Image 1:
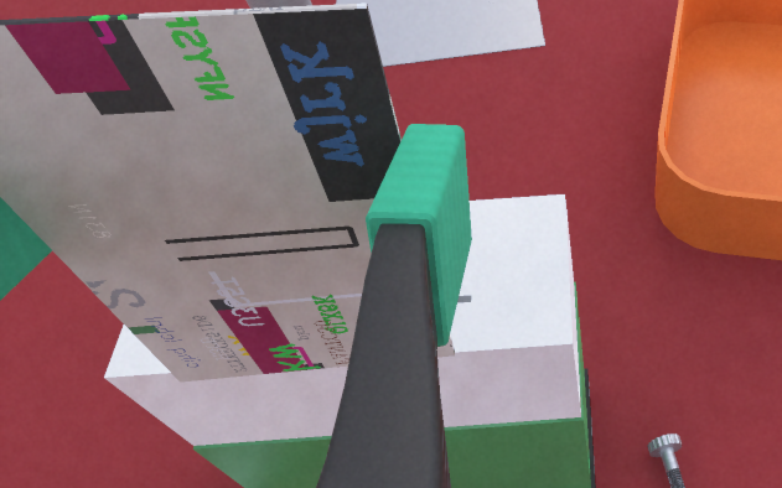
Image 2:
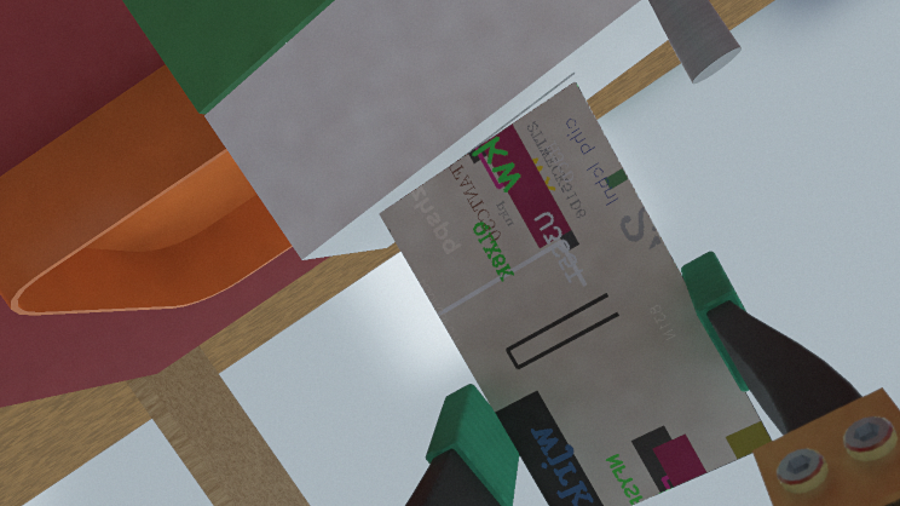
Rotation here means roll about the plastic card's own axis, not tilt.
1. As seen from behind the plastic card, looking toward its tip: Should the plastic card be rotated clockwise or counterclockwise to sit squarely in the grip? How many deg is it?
Clockwise, 7.5 deg

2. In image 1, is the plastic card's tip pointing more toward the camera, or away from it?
Away
